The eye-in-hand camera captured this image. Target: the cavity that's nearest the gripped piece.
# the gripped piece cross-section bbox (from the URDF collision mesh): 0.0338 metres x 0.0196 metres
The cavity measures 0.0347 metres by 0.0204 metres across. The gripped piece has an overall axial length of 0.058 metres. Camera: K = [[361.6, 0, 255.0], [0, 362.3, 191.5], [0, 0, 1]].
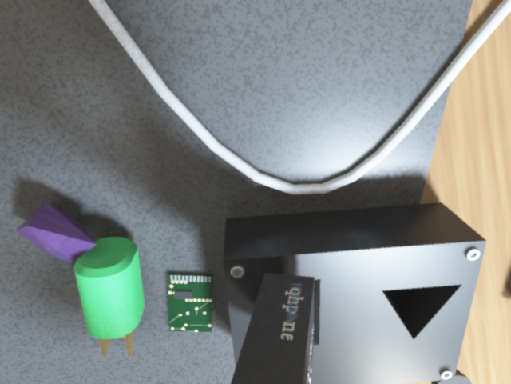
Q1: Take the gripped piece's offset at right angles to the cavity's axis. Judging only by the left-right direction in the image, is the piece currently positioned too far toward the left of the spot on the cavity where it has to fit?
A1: Yes
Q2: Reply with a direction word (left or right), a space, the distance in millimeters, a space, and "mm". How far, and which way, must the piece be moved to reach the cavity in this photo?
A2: right 0.8 mm
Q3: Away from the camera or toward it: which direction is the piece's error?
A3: Toward the camera.
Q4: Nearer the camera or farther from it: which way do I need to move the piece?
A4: Farther from it.
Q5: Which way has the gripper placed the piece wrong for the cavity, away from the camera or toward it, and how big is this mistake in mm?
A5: Toward the camera, 12.8 mm.
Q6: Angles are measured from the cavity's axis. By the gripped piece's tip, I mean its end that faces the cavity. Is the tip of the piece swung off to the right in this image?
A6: Yes.
